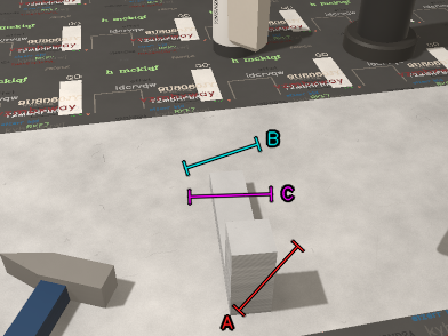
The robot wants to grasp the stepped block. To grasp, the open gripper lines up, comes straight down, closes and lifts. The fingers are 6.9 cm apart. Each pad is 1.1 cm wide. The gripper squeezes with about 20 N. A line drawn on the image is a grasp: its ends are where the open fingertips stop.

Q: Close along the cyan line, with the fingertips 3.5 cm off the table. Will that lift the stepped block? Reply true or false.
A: false
